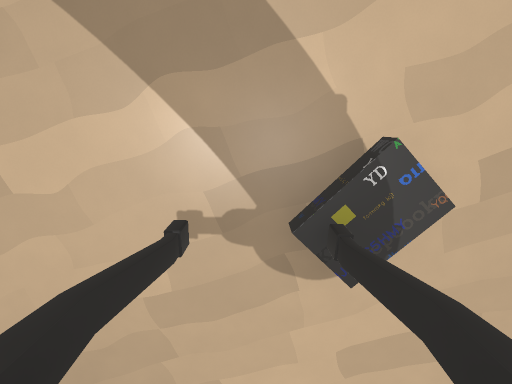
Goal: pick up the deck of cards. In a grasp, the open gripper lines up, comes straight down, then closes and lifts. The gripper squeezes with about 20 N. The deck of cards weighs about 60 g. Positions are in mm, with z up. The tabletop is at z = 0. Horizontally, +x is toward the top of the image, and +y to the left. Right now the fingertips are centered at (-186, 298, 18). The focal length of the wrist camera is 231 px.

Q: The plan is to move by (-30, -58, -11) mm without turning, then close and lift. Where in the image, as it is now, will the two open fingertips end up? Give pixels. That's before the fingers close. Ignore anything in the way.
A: (281, 266) and (403, 269)

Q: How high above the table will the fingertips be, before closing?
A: 8 mm

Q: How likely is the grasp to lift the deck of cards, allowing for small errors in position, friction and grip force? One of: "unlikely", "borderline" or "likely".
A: unlikely
